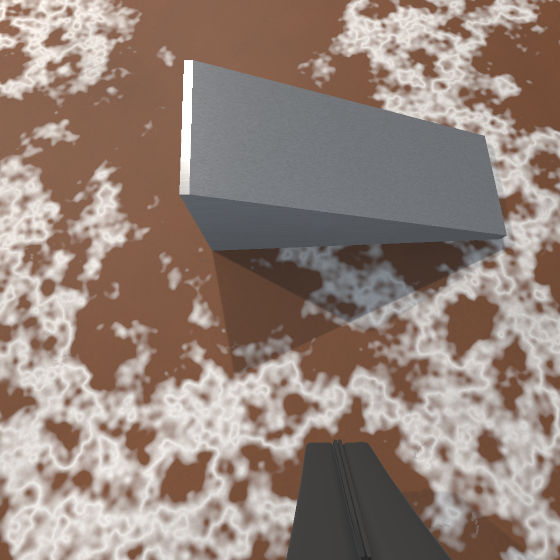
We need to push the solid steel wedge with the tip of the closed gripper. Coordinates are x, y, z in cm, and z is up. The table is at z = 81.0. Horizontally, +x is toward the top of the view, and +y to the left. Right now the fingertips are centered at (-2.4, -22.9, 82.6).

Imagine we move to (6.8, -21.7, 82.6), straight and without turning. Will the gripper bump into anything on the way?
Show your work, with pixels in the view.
Path of the gripper's tip: (336, 464) to (279, 104)
Height above the table: 1.6 cm to 1.6 cm
After 5.1 cm, a finger hits the solid steel wedge at (298, 219).
Answer: Yes.
